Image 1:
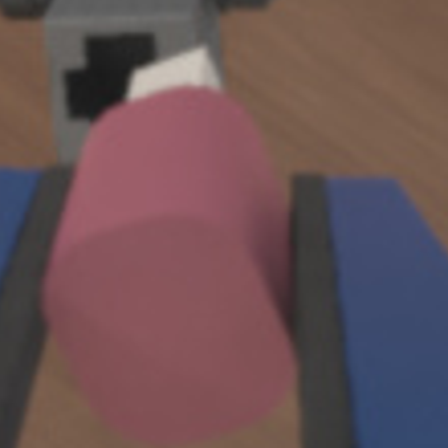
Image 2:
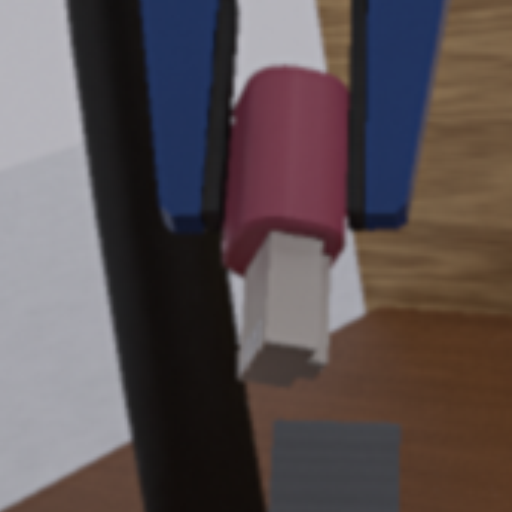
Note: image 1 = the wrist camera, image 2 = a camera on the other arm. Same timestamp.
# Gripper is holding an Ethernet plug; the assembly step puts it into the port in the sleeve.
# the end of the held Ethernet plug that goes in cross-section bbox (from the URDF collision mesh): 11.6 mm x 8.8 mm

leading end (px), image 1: [194, 116]
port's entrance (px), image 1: [123, 92]
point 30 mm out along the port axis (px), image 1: [87, 230]
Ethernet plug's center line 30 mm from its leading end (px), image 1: [176, 275]
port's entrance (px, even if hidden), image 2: [336, 445]
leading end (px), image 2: [277, 366]
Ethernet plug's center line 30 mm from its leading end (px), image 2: [288, 154]
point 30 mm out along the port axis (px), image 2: [341, 223]
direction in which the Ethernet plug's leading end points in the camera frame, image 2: [-0.03, 0.82, -0.58]
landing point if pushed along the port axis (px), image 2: [274, 440]
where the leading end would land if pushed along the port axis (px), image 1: [198, 80]

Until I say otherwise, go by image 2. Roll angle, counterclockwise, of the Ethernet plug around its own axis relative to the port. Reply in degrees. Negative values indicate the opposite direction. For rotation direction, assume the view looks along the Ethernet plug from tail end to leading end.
18

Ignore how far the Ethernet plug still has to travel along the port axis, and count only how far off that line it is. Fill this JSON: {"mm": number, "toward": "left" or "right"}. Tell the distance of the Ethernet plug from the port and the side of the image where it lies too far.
{"mm": 7, "toward": "left"}

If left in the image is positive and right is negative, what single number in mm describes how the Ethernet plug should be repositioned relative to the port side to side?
-7 mm

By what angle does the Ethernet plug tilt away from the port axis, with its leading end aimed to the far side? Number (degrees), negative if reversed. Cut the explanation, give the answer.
0

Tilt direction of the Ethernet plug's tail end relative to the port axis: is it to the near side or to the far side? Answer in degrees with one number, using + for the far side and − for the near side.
0

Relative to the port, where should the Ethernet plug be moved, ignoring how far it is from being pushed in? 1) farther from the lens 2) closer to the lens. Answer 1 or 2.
1

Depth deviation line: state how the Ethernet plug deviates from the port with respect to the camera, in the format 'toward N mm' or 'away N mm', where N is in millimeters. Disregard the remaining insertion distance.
toward 1 mm
